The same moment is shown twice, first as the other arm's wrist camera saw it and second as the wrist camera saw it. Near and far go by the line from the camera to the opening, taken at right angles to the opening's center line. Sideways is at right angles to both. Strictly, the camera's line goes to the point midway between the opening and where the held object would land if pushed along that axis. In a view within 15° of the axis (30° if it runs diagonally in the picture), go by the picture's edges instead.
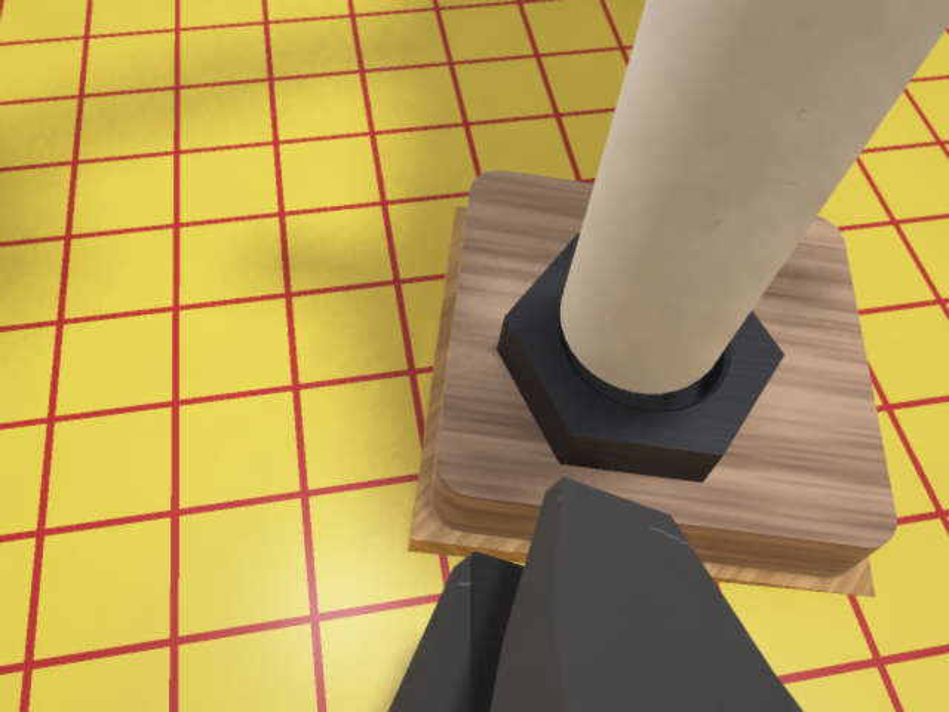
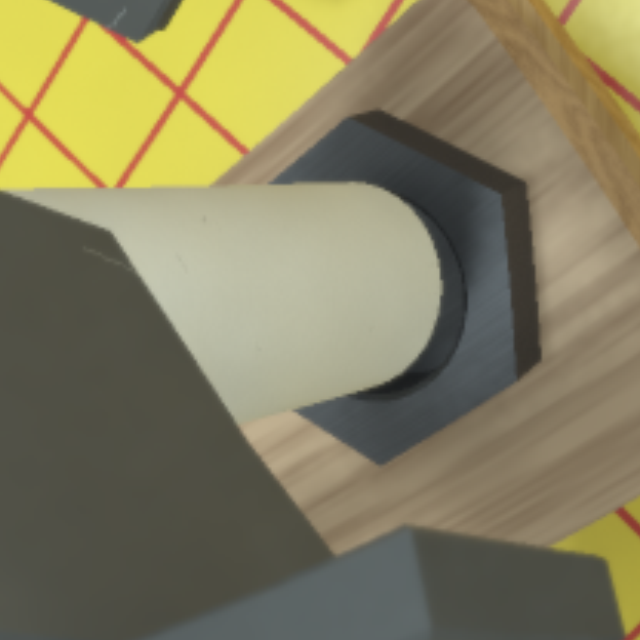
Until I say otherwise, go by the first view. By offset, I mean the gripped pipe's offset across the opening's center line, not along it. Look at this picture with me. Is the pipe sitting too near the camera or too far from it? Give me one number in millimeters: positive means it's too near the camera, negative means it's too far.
+2.7 mm

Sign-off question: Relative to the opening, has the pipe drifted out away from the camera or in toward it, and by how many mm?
In toward the camera, 2.7 mm

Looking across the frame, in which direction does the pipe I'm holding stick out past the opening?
To the left.

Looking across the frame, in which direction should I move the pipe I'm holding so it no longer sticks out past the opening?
To the right.

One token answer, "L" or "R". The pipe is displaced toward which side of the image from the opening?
L

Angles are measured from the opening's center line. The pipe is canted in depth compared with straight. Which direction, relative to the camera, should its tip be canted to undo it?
Toward the camera

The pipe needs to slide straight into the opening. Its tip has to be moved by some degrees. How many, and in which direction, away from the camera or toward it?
8 degrees, toward the camera.

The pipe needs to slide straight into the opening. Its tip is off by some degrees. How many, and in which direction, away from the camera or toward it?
8 degrees, away from the camera.
